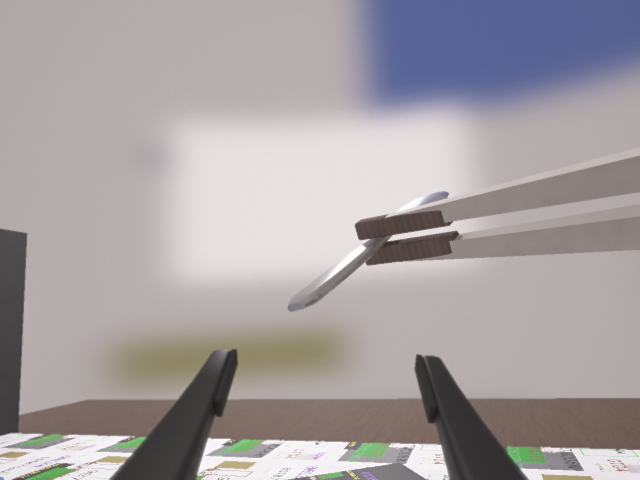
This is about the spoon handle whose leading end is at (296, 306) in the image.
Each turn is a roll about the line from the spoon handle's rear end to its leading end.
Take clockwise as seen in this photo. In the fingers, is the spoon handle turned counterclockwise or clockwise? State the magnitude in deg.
counterclockwise, 9°

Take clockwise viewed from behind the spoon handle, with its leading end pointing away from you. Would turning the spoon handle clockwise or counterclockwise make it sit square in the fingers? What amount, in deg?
counterclockwise, 9°

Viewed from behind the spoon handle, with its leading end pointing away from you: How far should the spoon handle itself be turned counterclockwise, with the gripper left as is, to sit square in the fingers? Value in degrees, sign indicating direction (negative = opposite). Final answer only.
9
